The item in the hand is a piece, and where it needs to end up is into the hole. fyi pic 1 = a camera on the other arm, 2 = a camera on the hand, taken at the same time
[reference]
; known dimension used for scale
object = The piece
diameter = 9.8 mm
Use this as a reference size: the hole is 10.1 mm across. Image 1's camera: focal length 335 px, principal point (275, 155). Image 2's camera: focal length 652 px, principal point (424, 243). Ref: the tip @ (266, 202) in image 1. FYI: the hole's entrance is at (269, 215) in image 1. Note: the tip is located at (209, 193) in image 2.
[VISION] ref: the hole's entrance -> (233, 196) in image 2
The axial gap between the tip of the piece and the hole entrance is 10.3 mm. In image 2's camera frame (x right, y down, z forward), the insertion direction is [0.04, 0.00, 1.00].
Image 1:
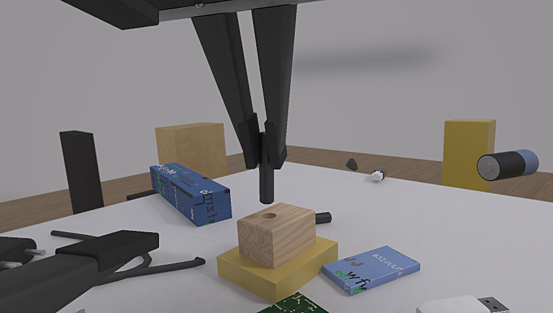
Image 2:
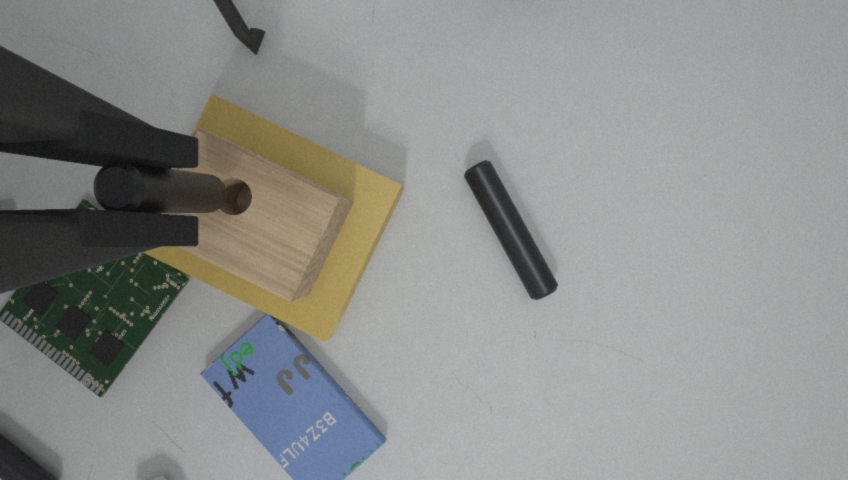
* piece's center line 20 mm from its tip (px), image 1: (266, 173)
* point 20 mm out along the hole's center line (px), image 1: (267, 187)
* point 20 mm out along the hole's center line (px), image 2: (206, 190)
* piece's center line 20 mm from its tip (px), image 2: (176, 191)
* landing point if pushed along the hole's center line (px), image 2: (223, 196)
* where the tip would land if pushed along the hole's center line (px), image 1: (267, 217)
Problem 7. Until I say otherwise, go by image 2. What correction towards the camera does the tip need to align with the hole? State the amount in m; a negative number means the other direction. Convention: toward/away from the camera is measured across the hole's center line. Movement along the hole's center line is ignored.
+0.003
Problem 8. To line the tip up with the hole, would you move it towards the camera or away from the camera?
towards
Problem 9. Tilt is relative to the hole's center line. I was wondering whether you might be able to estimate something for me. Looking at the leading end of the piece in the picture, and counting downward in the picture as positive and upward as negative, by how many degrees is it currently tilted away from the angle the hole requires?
-3°
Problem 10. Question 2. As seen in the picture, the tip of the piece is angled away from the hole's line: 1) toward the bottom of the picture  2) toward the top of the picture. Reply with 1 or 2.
2
